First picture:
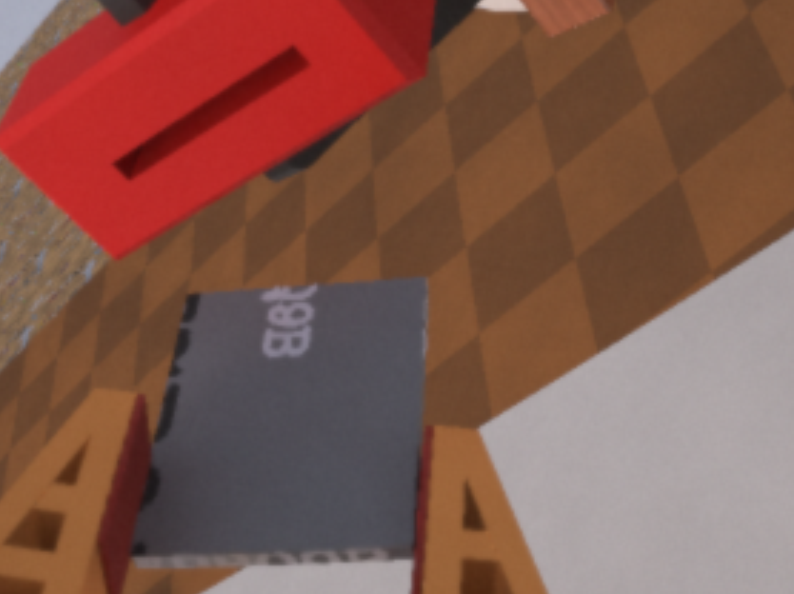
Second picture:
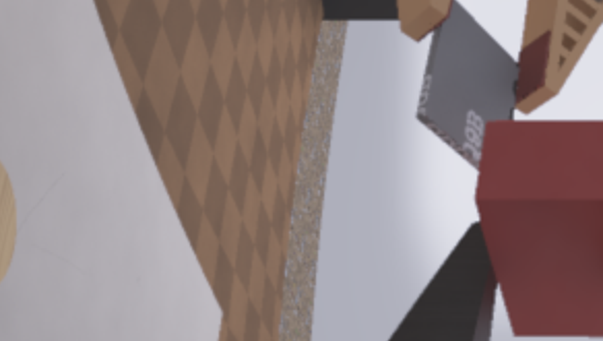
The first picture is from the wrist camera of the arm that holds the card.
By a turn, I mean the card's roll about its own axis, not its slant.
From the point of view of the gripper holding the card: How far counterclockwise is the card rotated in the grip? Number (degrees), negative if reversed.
12

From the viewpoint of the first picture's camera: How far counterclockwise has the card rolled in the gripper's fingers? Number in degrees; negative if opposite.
12

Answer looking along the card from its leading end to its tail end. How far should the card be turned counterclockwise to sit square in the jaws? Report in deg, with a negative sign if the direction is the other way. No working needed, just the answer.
12
